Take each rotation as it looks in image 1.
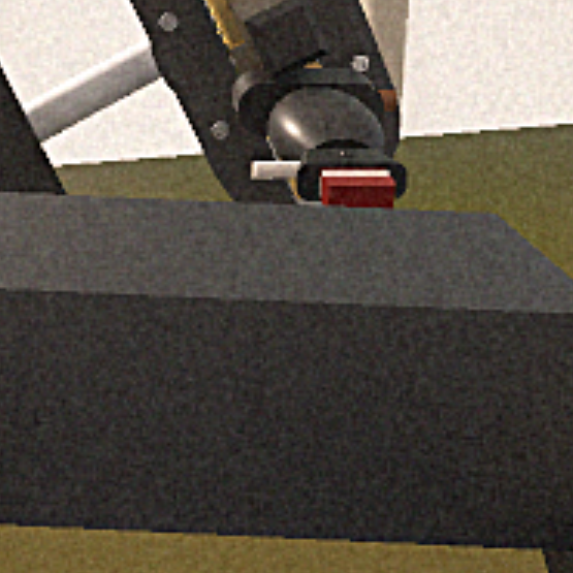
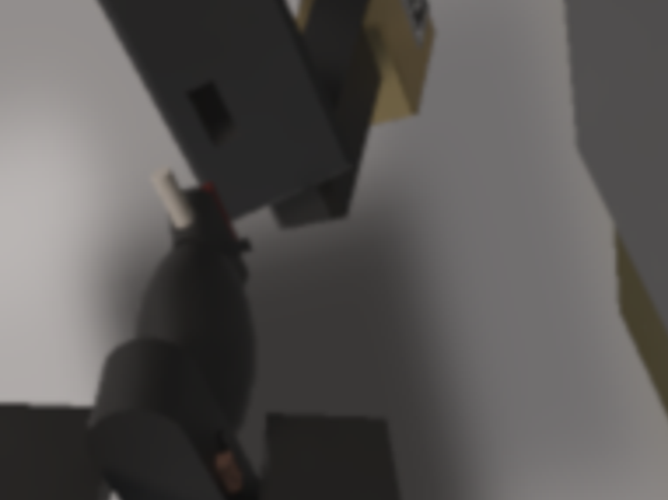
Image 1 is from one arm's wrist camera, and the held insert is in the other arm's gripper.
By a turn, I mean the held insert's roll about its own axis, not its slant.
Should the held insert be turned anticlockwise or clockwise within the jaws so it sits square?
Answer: Anticlockwise
